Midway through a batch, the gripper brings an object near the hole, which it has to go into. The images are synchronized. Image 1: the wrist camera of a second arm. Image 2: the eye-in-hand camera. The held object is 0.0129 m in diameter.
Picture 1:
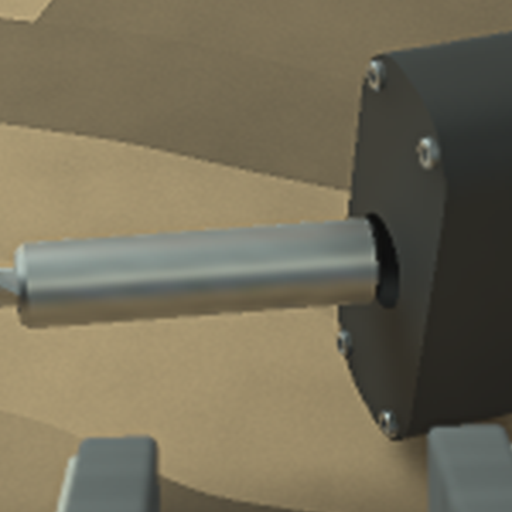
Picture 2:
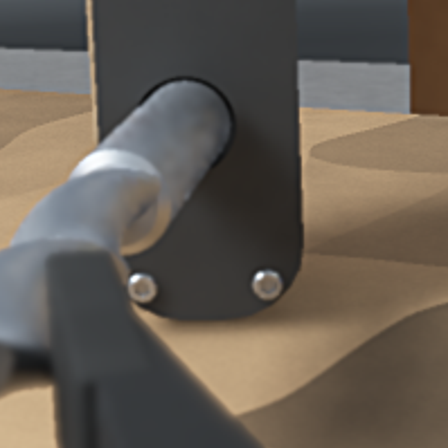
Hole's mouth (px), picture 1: [379, 261]
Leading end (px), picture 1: [375, 260]
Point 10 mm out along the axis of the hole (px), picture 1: [318, 273]
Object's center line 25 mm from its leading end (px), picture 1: [211, 272]
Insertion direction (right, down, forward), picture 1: [0.94, -0.19, 0.29]
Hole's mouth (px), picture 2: [184, 126]
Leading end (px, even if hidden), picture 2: [187, 122]
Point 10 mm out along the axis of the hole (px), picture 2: [186, 139]
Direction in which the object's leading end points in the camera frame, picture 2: [0.35, -0.17, 0.92]
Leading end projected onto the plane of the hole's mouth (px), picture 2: [187, 120]
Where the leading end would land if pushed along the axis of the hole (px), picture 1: [381, 258]

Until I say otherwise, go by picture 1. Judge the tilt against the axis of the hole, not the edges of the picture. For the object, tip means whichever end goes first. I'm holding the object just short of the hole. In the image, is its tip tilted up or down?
Down

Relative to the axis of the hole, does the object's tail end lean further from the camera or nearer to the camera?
Further

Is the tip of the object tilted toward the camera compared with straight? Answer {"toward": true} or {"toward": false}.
{"toward": true}

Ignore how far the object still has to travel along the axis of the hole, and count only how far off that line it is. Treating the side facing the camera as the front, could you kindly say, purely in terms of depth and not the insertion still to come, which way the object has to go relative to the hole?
Toward the back
